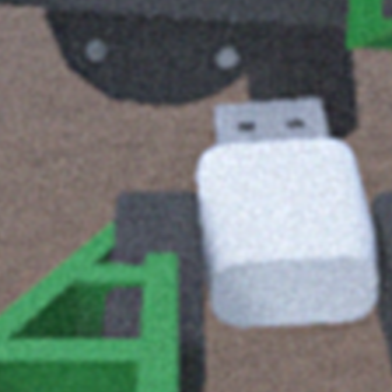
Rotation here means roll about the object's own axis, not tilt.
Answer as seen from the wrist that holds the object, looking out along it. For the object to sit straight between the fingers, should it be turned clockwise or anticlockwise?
Clockwise
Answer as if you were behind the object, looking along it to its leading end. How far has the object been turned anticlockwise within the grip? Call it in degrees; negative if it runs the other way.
4.1
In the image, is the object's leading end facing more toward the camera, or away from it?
Away
